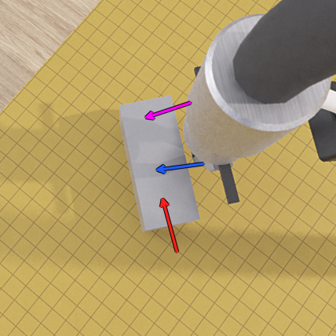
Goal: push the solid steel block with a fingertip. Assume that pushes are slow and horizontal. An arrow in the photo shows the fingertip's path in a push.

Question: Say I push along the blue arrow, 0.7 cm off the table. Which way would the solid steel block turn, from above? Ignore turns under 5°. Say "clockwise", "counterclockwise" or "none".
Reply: none
